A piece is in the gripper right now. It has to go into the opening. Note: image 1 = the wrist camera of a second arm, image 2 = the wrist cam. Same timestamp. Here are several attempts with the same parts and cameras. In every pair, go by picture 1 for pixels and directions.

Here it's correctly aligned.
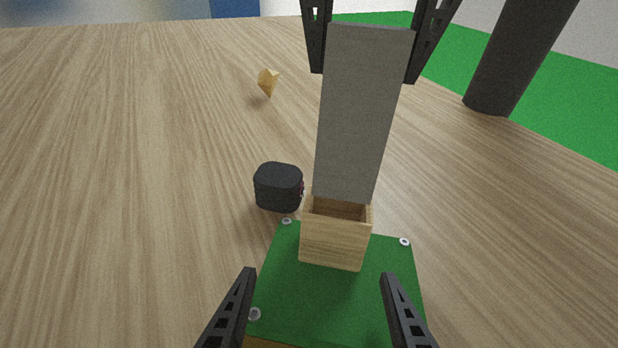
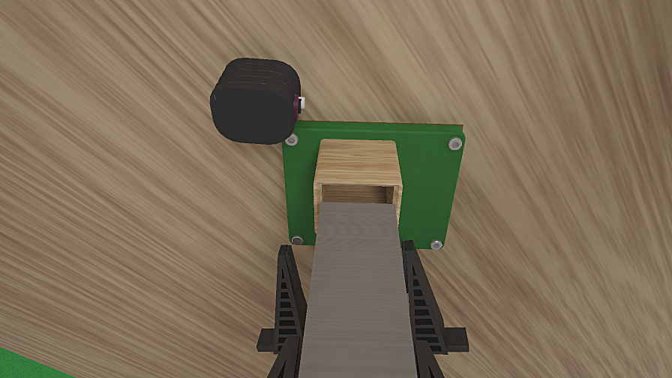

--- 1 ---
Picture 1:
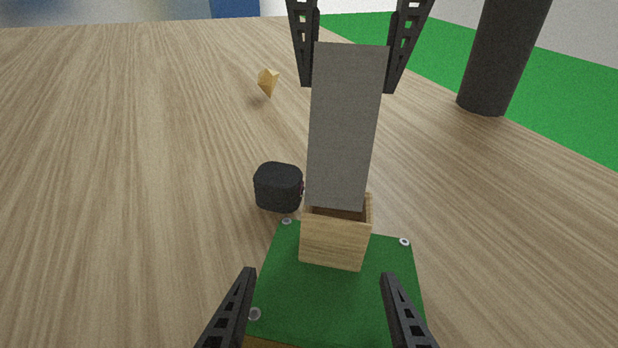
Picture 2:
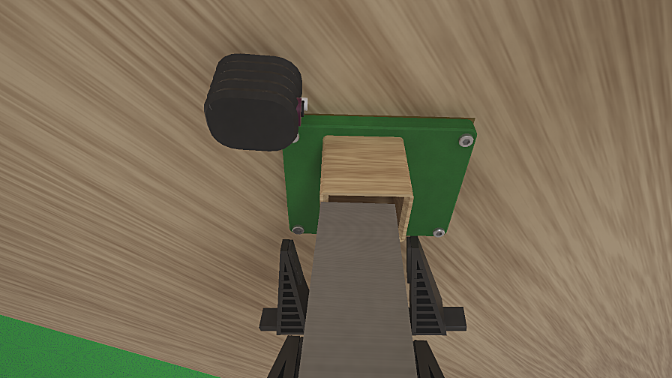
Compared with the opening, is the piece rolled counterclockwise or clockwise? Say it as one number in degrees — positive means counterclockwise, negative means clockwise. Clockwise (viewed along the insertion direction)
1
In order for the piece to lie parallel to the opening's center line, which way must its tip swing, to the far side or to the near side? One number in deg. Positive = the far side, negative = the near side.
10
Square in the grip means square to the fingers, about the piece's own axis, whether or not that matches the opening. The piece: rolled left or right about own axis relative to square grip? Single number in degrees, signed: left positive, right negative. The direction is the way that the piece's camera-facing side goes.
0
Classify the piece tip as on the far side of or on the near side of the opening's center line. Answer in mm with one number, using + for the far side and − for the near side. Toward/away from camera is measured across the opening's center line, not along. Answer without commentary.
-0.9
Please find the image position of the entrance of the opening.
[339, 201]
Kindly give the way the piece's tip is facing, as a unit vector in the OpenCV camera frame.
[-0.06, 0.91, 0.40]

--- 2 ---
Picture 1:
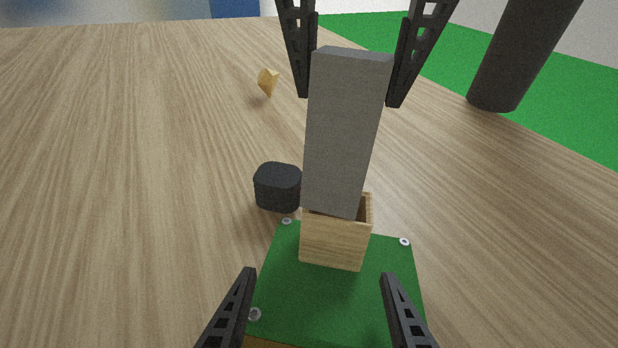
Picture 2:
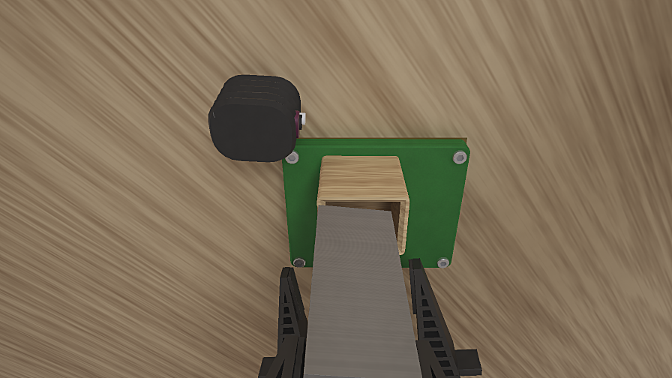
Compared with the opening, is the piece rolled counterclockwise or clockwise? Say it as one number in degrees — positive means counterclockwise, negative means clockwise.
-6
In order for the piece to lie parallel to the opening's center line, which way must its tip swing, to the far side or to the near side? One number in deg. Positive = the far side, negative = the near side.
0
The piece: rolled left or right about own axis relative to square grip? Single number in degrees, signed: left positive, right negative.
5
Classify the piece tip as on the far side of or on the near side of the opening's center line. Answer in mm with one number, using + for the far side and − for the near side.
-1.1
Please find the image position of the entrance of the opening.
[339, 201]
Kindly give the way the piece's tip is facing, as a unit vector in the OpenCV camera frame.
[-0.08, 0.82, 0.56]

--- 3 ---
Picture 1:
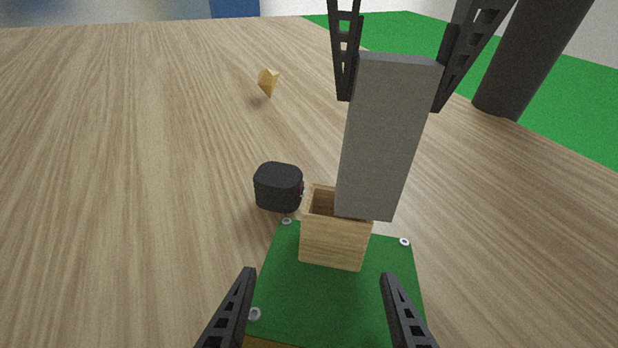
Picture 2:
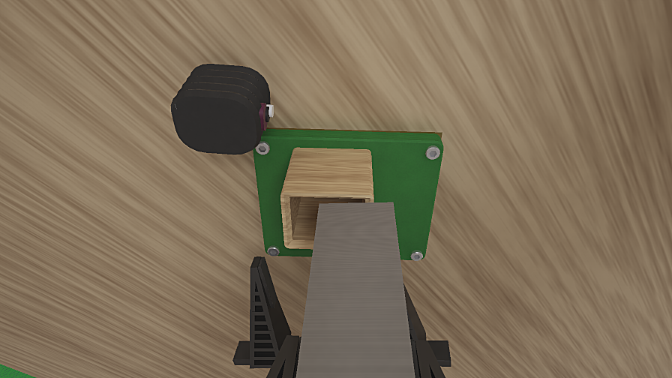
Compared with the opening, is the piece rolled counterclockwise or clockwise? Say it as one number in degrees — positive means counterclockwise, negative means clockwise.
3
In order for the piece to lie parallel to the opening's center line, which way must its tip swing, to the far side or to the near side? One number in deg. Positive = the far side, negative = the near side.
0
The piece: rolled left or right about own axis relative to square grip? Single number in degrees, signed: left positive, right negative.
-3
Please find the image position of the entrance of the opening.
[339, 201]
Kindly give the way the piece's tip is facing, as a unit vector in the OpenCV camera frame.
[-0.07, 0.83, 0.55]
